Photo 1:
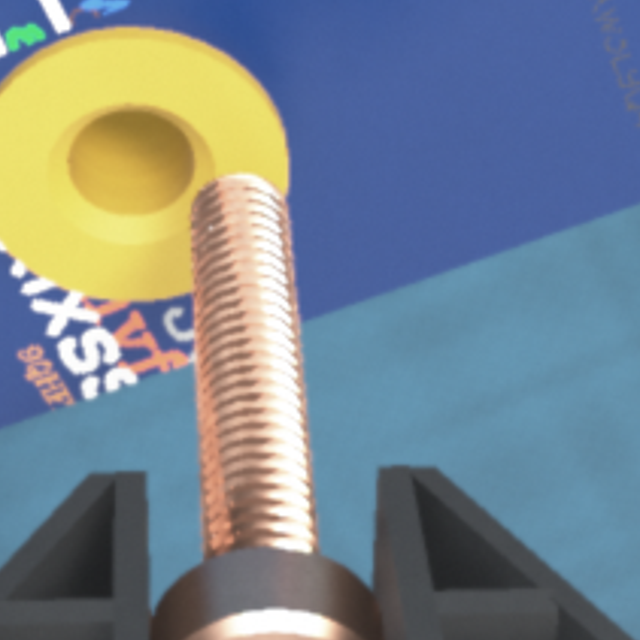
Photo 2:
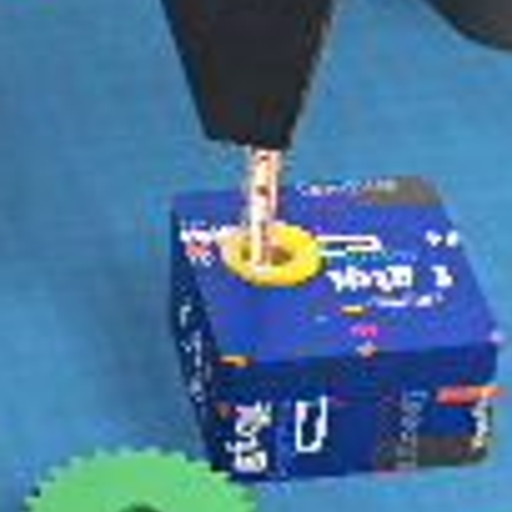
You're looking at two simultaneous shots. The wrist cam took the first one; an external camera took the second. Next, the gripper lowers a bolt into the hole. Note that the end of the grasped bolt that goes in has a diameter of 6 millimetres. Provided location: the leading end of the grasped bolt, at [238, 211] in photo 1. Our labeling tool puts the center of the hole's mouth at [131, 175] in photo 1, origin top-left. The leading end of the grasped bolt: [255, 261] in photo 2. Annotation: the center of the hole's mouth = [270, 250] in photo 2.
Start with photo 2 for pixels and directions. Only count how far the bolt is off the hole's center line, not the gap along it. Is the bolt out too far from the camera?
No

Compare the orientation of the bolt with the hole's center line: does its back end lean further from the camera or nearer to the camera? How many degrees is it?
0°

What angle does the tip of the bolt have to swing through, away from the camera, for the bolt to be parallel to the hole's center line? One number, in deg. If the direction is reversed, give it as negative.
0
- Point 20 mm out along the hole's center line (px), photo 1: [133, 386]
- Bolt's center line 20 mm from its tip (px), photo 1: [252, 425]
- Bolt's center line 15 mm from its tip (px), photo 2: [259, 194]
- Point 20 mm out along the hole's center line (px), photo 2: [276, 161]
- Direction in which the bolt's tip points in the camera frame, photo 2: [-0.03, 0.83, 0.55]
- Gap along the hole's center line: 1.5 mm
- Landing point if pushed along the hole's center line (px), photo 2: [255, 267]
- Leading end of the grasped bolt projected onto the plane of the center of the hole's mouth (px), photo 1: [237, 197]
